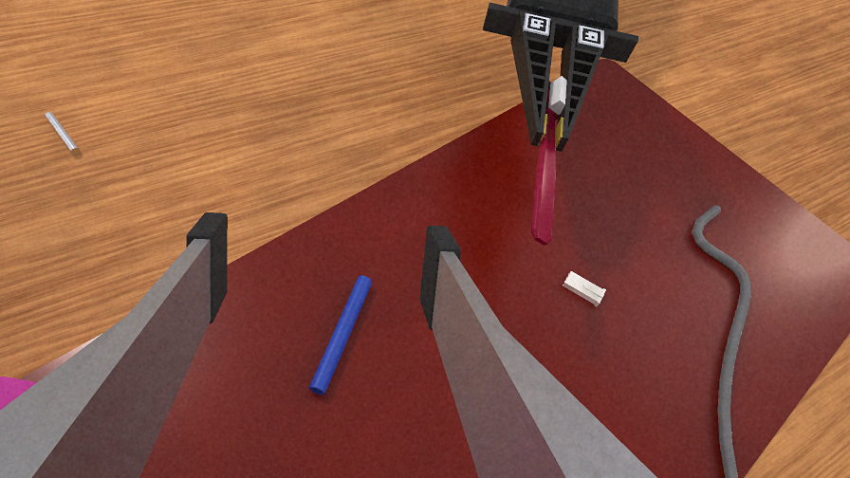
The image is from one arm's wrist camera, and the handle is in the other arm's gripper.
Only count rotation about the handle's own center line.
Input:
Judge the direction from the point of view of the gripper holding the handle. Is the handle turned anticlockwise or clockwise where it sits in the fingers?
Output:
Anticlockwise
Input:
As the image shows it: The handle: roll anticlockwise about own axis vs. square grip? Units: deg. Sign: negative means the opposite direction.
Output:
-31
